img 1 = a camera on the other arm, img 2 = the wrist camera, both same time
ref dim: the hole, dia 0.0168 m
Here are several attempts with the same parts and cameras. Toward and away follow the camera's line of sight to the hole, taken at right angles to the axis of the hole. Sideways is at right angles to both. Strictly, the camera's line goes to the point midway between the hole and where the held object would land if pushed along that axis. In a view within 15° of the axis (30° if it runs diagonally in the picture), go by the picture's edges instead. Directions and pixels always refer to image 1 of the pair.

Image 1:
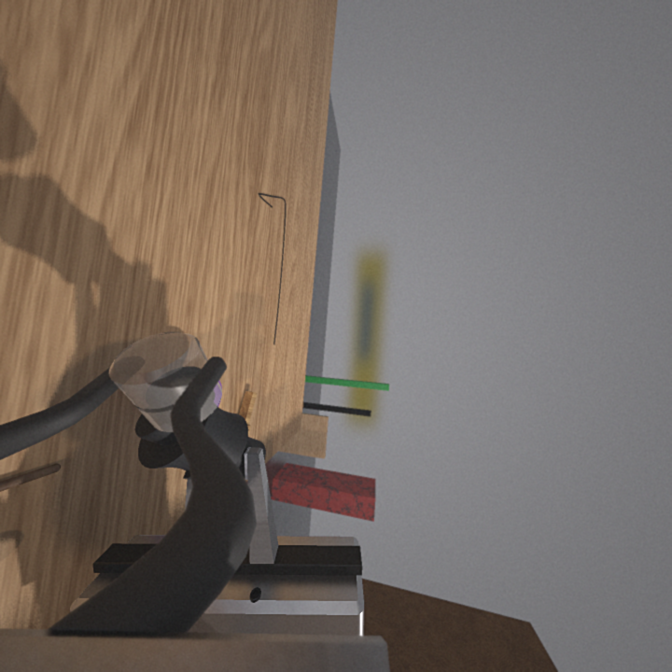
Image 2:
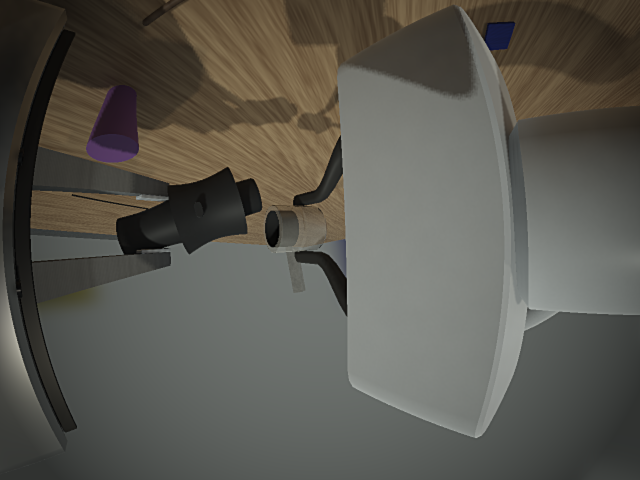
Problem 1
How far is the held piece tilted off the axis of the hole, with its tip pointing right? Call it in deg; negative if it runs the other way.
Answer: -19

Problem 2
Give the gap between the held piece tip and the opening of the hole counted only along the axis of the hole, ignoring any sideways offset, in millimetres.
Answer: 7.2

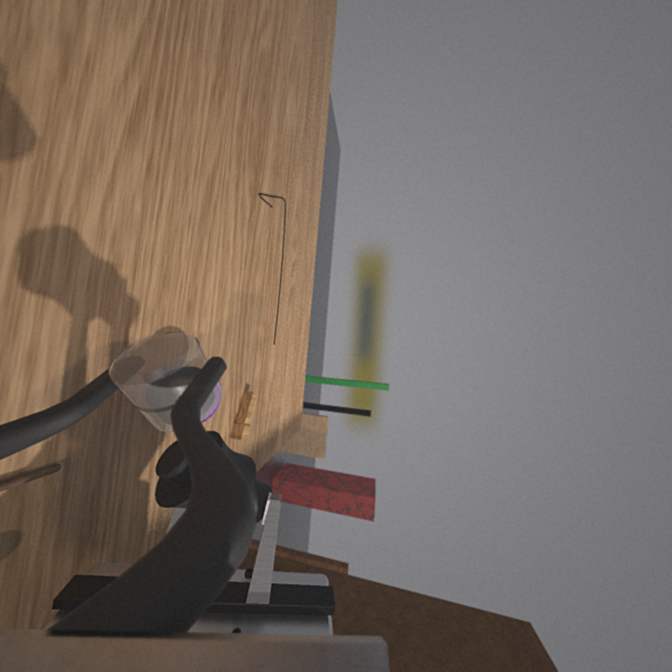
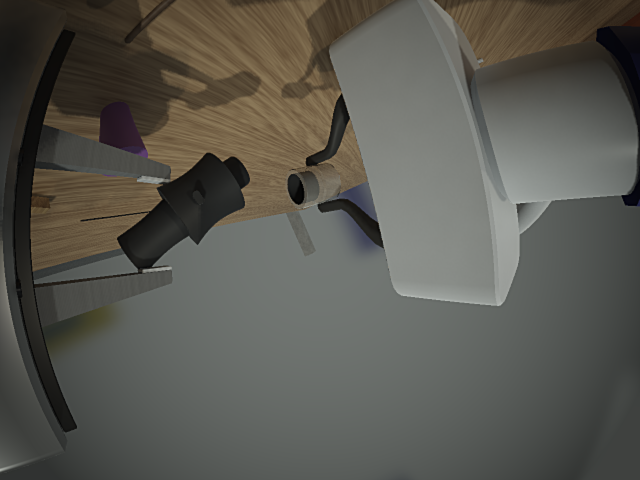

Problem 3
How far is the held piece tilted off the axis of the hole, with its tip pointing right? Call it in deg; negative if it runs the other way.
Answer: -13

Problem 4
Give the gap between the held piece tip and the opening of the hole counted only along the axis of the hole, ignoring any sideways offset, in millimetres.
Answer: 28.4

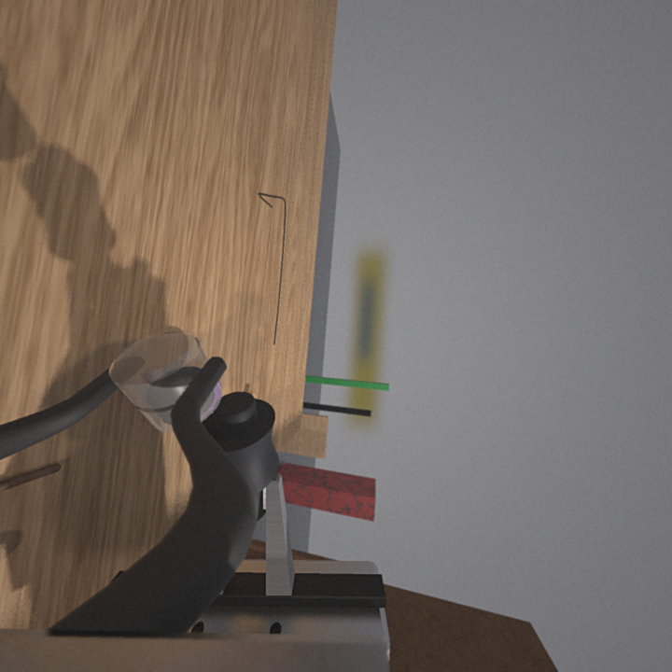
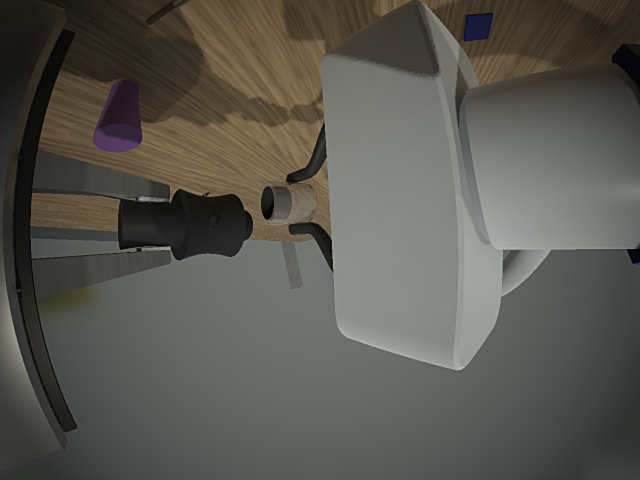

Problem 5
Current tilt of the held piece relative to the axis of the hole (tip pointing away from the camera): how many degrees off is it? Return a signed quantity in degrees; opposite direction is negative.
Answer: 10

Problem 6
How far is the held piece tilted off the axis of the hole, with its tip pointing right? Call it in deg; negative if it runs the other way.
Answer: 12

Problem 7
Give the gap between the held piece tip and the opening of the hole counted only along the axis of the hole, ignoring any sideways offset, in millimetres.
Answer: 9.8

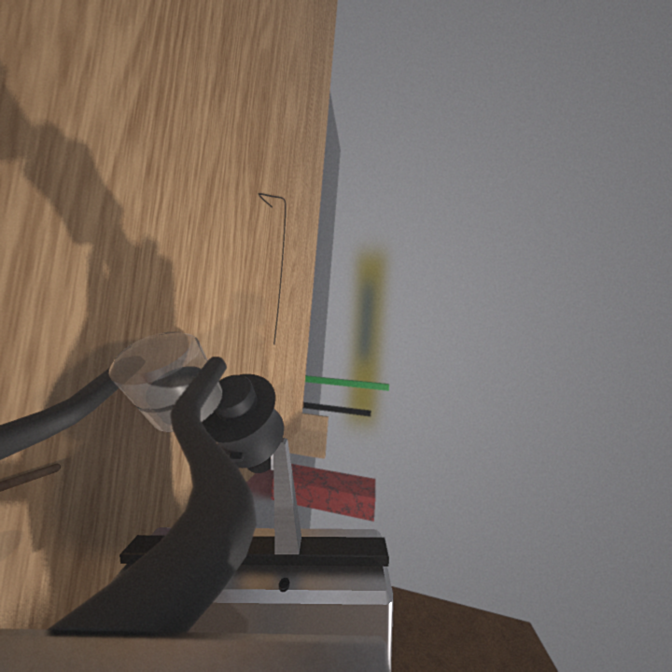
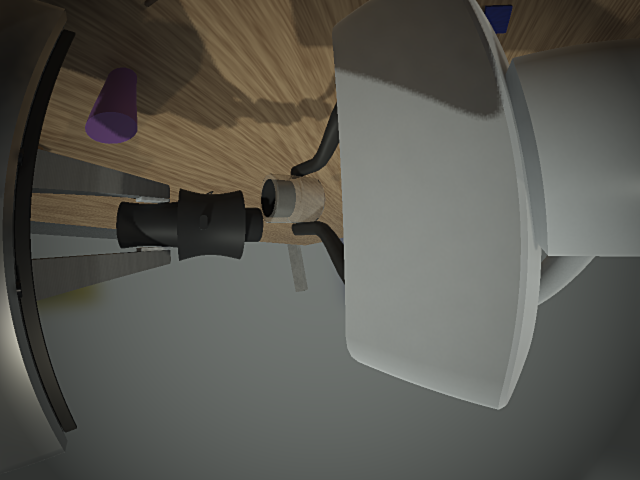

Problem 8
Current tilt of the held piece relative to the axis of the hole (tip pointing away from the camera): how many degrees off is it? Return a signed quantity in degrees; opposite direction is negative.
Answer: -5

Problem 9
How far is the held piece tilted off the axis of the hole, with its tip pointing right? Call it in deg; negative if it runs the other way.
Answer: -2

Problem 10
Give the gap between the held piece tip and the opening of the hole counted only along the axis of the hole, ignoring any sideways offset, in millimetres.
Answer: 1.8
